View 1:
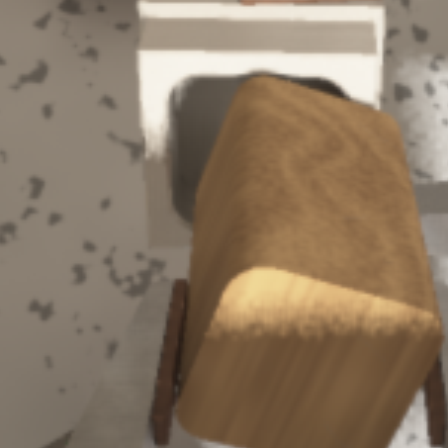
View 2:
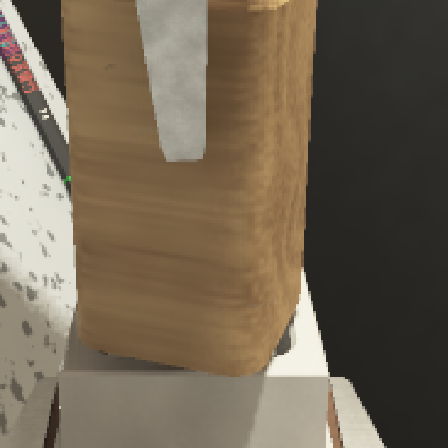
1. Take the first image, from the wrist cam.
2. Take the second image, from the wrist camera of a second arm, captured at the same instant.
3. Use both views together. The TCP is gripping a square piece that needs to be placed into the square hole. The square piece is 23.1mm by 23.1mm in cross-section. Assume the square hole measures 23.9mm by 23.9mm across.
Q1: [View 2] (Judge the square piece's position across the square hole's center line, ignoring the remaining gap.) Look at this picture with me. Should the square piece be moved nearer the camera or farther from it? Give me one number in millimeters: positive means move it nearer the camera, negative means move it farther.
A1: -5.4 mm

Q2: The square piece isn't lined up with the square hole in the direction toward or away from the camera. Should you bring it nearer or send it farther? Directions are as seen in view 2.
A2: Farther

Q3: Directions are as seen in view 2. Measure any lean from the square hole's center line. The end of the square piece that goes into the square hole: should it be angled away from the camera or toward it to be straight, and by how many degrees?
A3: Toward the camera, 2°

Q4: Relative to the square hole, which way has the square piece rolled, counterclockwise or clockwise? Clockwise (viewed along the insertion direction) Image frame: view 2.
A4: clockwise

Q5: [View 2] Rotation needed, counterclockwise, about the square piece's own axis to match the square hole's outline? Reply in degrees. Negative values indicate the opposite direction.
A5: 20

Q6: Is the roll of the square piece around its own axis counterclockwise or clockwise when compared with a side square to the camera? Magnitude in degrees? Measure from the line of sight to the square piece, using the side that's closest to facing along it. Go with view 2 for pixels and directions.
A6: clockwise, 20 deg

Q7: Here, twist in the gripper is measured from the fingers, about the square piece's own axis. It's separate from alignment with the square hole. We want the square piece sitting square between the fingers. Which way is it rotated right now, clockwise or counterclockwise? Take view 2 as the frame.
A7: Right now it's rotated clockwise, by 20°.
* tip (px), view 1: [297, 166]
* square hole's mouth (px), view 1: [258, 156]
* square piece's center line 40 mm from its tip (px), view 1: [308, 373]
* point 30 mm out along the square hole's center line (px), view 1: [245, 296]
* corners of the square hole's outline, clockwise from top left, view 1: [165, 76], [349, 79], [343, 231], [172, 228]
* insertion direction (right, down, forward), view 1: [-0.02, -0.44, 0.90]
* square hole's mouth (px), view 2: [194, 308]
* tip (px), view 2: [193, 313]
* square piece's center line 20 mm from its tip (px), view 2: [194, 162]
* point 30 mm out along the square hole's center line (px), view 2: [195, 82]
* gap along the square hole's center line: 2.2 mm
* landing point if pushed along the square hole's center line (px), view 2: [193, 329]
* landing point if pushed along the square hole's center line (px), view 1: [298, 157]
